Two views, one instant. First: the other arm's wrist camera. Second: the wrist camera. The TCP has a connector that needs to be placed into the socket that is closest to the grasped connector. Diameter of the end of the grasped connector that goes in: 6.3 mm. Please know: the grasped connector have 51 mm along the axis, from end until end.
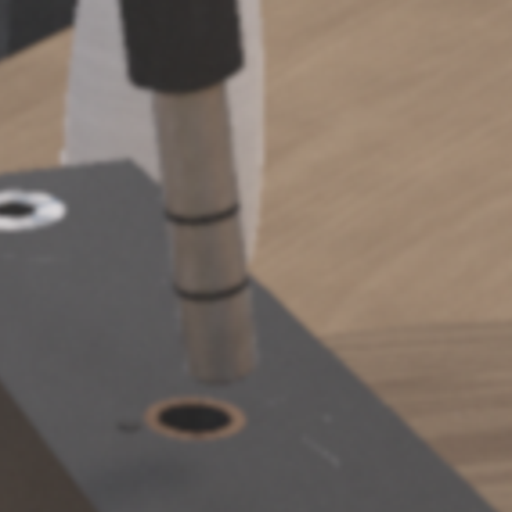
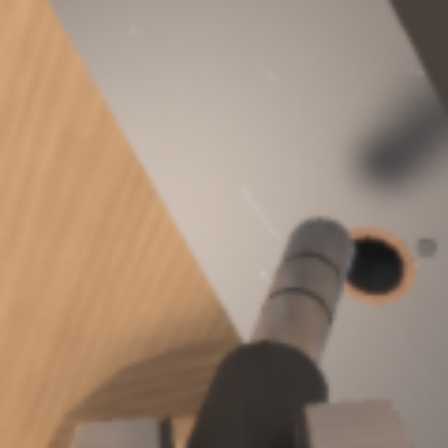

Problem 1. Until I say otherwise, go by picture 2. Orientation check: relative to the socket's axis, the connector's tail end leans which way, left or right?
right

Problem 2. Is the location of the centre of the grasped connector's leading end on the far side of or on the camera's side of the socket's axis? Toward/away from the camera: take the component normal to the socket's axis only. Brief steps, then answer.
Picture 2: tip at (322,243), socket at (371,266)
Picture 1: tip at (221,373), socket at (194,418)
Let g be the gap along the axis, d the offset away from picture 2's camera, and s the offset to the right in picture 2
s ≈ -5.3 mm
In picture 2 it looks 0.2 mm out along the axis: 0.53 g + 0.85 d + 0.02 s = 0.2
In picture 1 it looks 4.2 mm out along the axis: 0.9 g + 0.37 d + 0.23 s = 4.2
Solving: g = 7.9 mm, d = -4.6 mm
Answer: camera's side

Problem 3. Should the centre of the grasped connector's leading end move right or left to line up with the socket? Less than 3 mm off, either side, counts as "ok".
right

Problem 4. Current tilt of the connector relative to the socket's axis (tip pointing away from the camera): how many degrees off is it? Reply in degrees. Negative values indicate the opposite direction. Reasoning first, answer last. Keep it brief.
If it were straight, the connector would be seen about 32° from end-on
It's seen about 26° from end-on
Its tail end leans 32 - 26 = 6° towards the camera, so its tip points away from the camera
Answer: 6
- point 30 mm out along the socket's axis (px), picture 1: (208,119)
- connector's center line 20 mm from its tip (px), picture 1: (198,174)
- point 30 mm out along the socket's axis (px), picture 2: (285,425)
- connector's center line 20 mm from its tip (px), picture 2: (289,337)
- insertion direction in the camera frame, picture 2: [0.41, -0.50, 0.76]
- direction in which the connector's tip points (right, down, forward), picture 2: [0.29, -0.45, 0.84]
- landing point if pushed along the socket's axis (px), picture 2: (344,207)
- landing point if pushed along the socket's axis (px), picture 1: (217,451)

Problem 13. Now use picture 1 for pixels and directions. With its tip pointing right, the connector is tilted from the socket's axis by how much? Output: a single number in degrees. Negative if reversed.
8

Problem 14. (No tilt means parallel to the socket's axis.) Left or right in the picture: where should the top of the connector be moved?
Right
